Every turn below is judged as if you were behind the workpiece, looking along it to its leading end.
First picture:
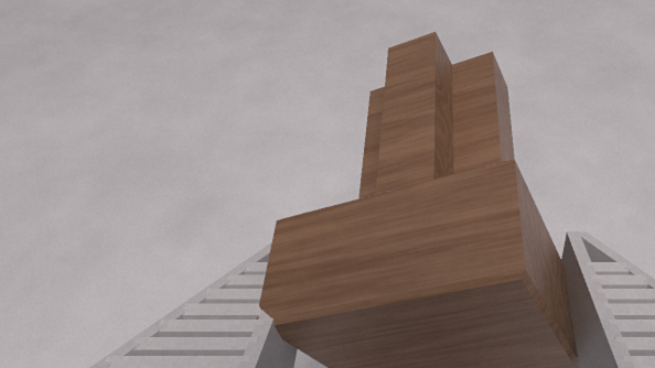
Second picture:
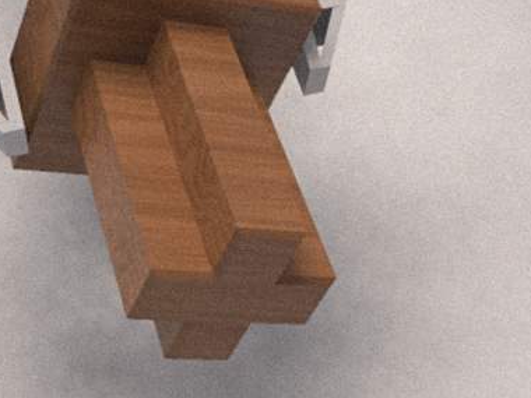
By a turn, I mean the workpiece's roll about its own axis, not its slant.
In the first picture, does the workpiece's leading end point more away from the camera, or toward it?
Away
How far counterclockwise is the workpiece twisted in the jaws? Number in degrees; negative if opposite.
+22.7
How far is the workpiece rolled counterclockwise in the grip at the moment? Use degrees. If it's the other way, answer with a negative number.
+22.7
